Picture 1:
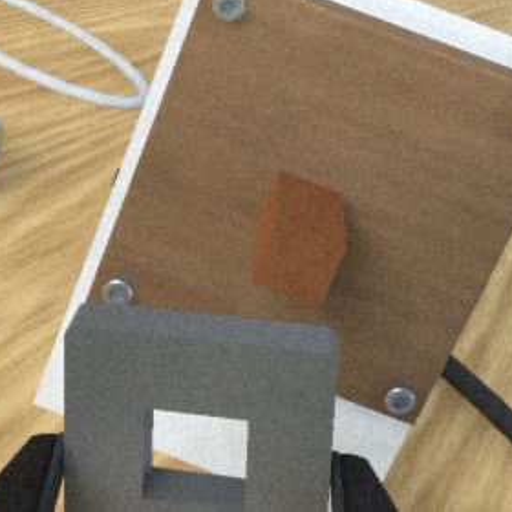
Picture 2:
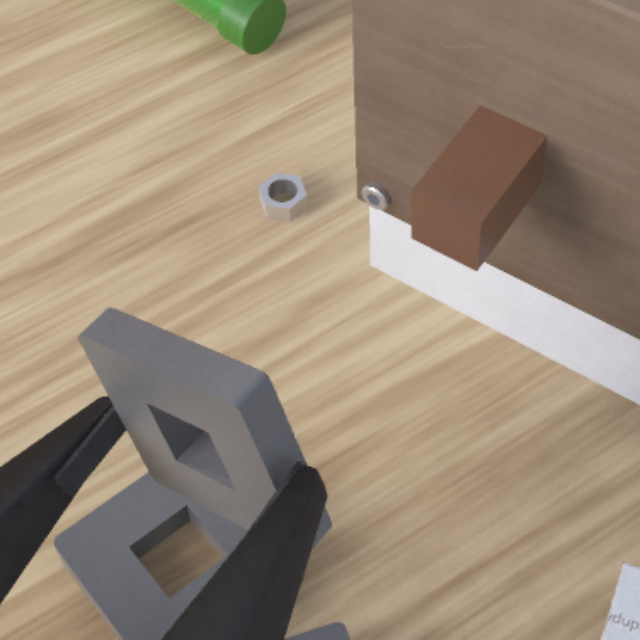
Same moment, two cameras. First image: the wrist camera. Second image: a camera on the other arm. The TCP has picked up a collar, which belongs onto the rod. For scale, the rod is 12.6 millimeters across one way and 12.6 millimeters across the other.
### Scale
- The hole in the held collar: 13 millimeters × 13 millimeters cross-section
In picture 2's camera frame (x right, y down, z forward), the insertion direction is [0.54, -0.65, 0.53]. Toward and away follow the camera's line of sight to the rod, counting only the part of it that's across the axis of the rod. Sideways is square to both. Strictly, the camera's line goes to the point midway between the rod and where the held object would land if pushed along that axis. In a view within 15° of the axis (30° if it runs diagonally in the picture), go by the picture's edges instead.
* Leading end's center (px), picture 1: [201, 429]
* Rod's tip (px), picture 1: [298, 265]
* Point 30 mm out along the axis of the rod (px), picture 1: [298, 369]
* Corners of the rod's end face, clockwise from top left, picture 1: [277, 221], [346, 247], [319, 308], [251, 282]
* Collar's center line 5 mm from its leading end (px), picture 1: [196, 453]
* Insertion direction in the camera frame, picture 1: [0.11, -0.27, 0.96]
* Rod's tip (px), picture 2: [444, 231]
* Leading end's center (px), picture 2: [220, 416]
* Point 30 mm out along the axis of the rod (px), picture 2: [340, 366]
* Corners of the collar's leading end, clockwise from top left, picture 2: [105, 303], [269, 372], [336, 529], [180, 451]
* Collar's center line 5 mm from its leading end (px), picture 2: [198, 439]
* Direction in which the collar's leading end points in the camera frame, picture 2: [0.60, -0.60, 0.53]
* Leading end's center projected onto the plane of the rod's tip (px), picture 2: [382, 217]
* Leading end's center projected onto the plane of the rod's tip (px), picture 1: [225, 262]
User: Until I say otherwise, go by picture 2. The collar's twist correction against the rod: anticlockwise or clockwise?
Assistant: The twist correction is clockwise.
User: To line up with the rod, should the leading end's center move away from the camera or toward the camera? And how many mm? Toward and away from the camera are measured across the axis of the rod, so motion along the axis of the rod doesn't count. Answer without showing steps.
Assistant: Toward, 8.5 mm
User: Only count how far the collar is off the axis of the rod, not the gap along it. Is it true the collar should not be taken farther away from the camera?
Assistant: Yes
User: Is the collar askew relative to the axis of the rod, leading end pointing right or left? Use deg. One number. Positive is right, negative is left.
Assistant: 4
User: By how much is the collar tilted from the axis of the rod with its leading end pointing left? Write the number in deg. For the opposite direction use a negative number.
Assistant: -4
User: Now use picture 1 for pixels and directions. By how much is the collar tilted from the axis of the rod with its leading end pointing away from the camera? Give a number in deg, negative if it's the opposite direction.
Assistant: 3
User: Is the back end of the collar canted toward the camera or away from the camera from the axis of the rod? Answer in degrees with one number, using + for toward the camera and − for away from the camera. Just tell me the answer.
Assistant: 3
